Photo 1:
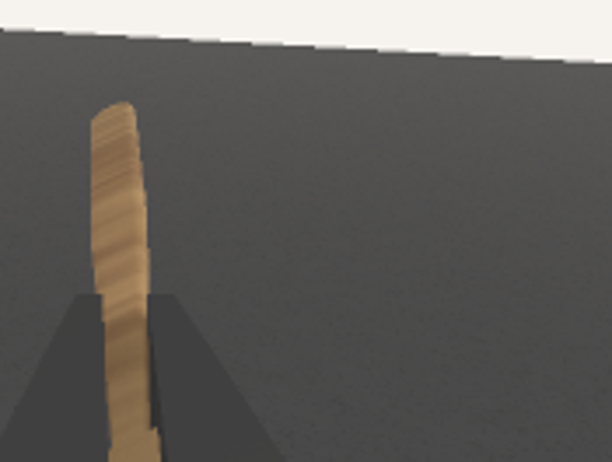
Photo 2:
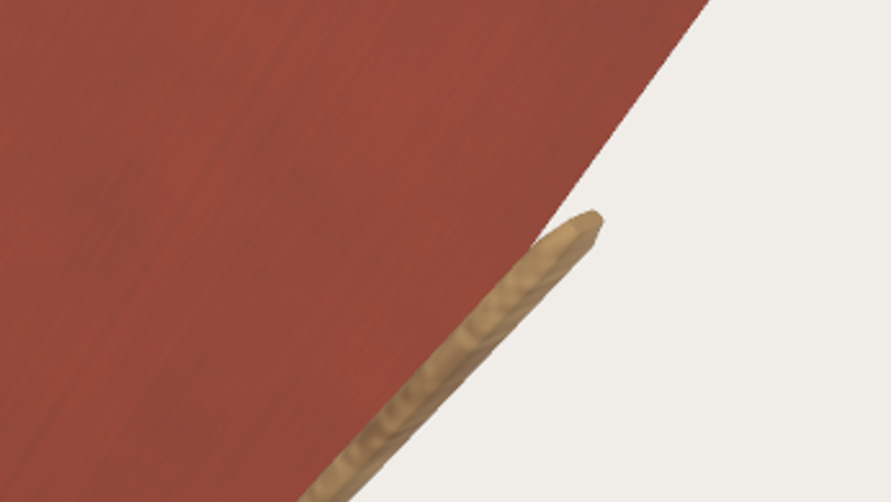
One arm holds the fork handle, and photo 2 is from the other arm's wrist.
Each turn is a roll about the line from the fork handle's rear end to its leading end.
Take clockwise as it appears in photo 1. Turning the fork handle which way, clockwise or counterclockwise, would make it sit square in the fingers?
Clockwise

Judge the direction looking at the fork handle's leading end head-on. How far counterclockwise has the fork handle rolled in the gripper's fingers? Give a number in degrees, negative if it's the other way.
-25

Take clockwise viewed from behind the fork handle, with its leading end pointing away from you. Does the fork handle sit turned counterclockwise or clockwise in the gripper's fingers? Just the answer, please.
Counterclockwise
